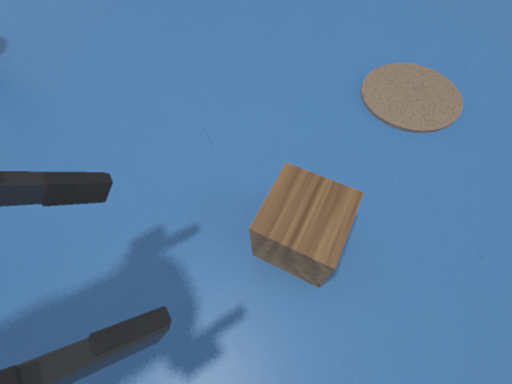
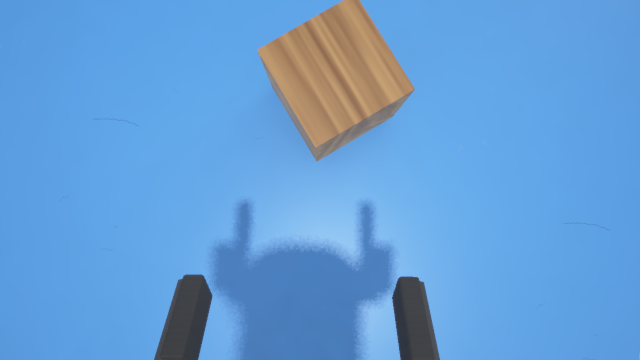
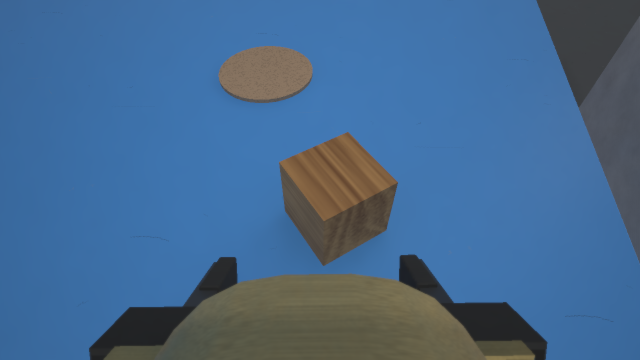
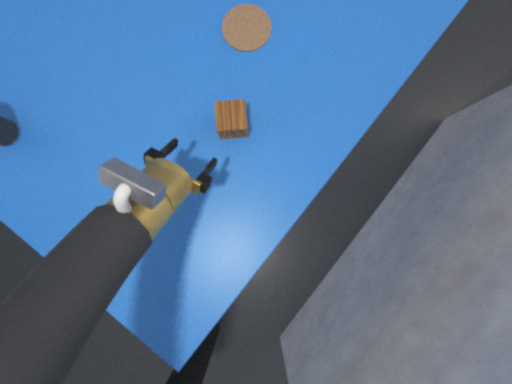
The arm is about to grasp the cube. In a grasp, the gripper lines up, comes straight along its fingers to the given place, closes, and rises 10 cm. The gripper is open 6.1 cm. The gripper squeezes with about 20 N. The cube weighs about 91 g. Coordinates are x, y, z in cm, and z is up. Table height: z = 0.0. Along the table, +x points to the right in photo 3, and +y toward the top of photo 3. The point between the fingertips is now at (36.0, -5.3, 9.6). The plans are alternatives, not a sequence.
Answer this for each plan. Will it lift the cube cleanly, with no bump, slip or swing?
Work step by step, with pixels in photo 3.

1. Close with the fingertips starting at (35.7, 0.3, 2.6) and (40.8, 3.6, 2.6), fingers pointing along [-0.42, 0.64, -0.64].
Open fingertips: (315, 242) and (391, 199)
Their height above the table: 2.6 cm
Way in: clear.
The fingers overlap it by 1.2 cm from their tips.
Width at the pads: 5.2 cm
Once gripped, the pads press on it head-on.
Weight: about 91 g
Center of mass: (335, 198)
The pads can hold that.
Answer: Yes

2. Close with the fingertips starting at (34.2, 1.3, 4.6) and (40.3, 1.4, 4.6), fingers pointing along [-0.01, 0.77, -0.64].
Open fingertips: (289, 209) and (391, 208)
Their height above the table: 4.6 cm
Way in: clear.
The fingers overlap it by 1.5 cm from their tips.
They meet a corner or a slope.
That's too steep for friction to hold.
Answer: No

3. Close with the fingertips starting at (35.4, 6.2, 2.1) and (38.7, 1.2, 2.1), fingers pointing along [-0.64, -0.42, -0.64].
Open fingertips: (311, 174) and (362, 234)
Their height above the table: 2.1 cm
Way in: clear.
The fingers overlap it by 4.1 cm from their tips.
Width at the pads: 5.3 cm
Once gripped, the pads press on it head-on.
Weight: about 91 g
Center of mass: (335, 198)
The pads can hold that.
Answer: Yes
